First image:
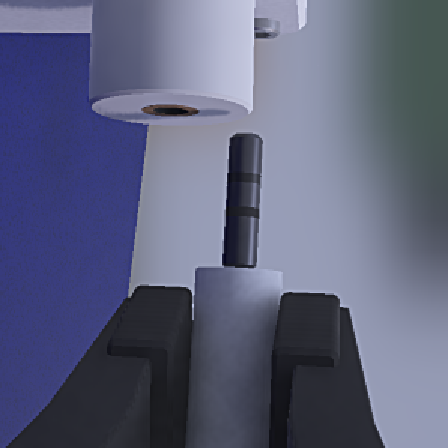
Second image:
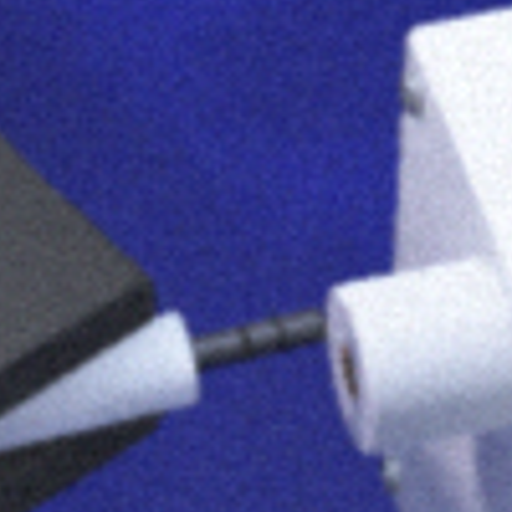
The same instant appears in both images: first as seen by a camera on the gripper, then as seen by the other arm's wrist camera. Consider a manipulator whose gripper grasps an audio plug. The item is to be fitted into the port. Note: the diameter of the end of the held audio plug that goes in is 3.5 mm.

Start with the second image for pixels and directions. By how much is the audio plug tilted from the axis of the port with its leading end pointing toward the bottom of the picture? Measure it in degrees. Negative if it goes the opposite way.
-2
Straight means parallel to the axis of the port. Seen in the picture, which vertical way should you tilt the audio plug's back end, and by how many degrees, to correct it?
Up, 2°
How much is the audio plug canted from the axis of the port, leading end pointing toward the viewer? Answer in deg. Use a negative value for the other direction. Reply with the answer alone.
1
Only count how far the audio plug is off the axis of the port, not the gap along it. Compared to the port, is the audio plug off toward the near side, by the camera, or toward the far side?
Toward the near side, 6.1 mm.
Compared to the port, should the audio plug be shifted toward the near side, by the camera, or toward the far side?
Toward the far side, 6.1 mm.
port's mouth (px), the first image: [170, 110]
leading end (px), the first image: [246, 134]
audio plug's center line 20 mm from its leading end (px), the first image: [235, 329]
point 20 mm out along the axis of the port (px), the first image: [164, 303]
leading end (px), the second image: [325, 324]
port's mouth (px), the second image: [349, 372]
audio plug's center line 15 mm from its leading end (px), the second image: [176, 360]
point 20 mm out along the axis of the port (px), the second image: [154, 413]
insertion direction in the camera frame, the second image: [0.97, -0.21, 0.08]
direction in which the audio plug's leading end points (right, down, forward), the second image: [0.97, -0.24, 0.06]
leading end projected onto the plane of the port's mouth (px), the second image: [350, 318]
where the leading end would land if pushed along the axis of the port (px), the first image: [246, 110]
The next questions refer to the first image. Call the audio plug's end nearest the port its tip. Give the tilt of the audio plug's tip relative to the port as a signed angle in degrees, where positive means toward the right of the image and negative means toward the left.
+2°
